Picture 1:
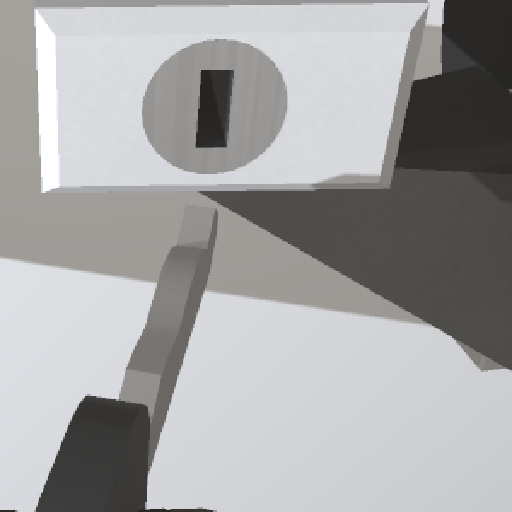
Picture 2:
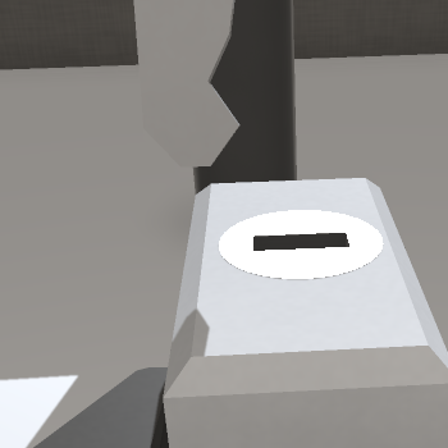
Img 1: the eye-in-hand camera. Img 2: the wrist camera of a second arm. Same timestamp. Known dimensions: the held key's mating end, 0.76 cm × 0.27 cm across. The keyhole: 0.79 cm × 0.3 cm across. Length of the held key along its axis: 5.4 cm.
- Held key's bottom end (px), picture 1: x=203, y=221
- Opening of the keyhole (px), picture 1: x=214, y=109
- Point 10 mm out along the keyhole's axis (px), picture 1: x=226, y=164
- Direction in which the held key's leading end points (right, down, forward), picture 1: [0.26, -0.65, 0.71]
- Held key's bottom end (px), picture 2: x=197, y=165
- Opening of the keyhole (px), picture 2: x=300, y=241
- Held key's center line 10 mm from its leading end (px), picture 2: x=188, y=33
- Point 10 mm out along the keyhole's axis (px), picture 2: x=298, y=122
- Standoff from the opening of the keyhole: 6.5 mm
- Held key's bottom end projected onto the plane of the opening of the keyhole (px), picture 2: x=203, y=240
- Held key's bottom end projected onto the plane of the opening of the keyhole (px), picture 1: x=197, y=185
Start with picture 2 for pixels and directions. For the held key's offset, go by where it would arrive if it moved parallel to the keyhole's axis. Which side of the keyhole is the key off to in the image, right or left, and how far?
Left, 8.0 mm
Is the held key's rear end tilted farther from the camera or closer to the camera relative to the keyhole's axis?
Farther
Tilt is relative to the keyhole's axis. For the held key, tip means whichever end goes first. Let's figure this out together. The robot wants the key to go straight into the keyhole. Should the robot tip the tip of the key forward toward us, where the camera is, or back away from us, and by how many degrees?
Back away from us, 15 degrees.
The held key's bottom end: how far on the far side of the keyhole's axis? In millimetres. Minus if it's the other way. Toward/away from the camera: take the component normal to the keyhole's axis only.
1.2
